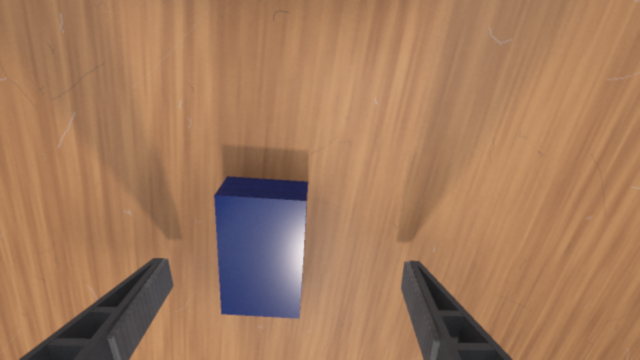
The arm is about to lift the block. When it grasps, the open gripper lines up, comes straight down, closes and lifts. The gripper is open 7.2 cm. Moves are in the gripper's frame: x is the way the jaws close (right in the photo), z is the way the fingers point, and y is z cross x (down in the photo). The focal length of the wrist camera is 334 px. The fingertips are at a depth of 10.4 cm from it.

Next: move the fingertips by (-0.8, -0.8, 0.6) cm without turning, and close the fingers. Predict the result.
It's held firmly, and lifts cleanly.

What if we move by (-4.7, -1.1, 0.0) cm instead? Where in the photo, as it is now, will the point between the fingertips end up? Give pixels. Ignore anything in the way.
(127, 242)
